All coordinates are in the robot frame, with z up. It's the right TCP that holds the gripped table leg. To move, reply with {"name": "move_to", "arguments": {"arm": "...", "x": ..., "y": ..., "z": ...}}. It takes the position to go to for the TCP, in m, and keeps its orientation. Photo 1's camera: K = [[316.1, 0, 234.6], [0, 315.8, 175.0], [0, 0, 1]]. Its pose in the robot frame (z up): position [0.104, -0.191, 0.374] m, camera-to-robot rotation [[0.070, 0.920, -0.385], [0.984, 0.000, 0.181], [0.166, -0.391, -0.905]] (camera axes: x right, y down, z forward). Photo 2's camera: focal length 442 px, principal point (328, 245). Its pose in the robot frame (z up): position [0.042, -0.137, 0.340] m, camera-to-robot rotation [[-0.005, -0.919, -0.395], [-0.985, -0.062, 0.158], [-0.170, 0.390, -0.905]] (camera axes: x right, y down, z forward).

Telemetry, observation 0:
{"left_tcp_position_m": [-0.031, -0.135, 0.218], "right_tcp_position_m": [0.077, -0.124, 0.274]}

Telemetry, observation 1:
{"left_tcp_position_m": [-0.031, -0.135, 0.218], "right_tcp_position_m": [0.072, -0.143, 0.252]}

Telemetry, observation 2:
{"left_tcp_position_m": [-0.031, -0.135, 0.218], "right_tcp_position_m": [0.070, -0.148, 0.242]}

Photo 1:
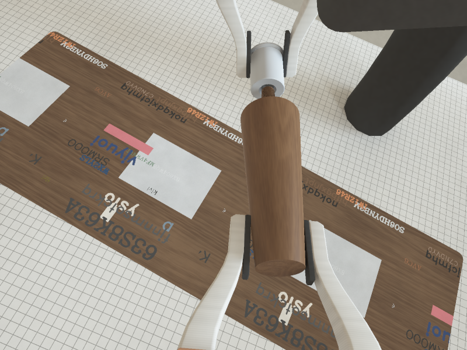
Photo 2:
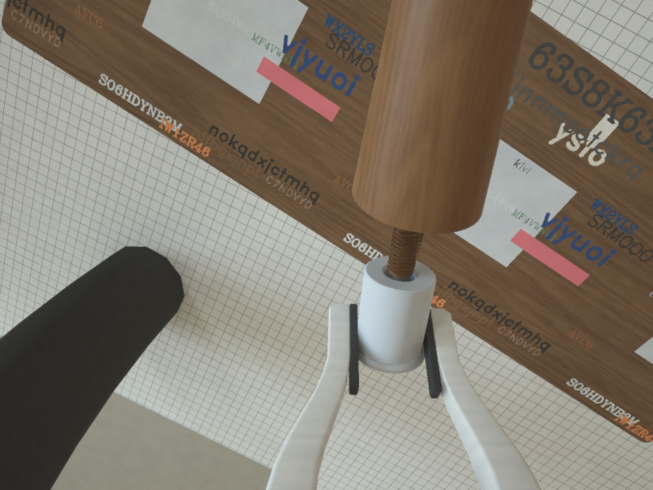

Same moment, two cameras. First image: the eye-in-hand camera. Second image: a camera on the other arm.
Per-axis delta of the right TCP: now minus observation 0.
[-0.007, -0.024, -0.032]
